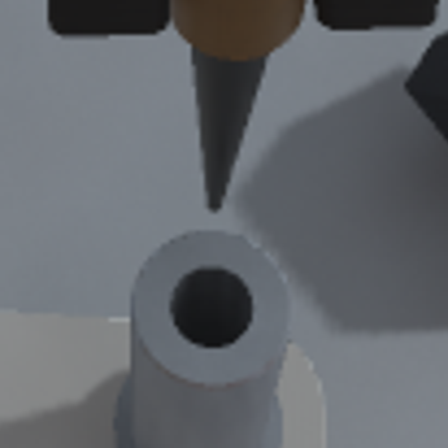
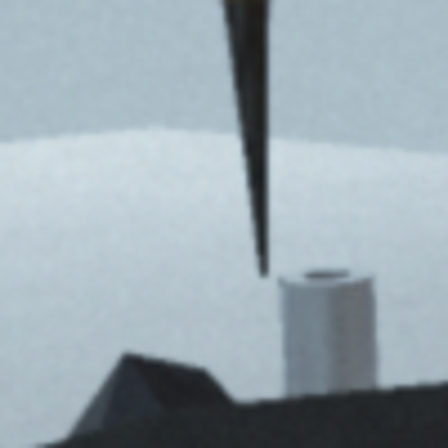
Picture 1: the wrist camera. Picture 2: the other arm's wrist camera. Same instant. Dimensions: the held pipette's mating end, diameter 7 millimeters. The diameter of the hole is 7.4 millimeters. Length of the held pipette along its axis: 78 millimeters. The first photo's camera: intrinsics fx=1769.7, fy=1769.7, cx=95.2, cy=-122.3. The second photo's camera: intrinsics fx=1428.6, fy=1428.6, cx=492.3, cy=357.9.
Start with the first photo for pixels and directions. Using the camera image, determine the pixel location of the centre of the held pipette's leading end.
(214, 204)
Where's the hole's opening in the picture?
(211, 307)
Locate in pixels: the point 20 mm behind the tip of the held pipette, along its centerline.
(223, 118)
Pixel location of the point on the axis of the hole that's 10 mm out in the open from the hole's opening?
(215, 270)
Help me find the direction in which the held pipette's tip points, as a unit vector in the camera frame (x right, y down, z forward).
[0.02, 0.51, 0.86]
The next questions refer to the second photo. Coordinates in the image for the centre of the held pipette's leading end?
(263, 275)
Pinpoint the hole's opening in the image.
(326, 275)
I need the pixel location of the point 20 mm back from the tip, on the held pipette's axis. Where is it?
(255, 144)
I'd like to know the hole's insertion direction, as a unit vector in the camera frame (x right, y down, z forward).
[0.02, 0.97, 0.26]
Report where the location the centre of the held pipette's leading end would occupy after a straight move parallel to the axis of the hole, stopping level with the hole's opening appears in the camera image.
(264, 276)
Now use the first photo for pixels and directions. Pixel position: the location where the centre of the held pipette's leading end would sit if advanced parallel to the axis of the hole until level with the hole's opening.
(214, 205)
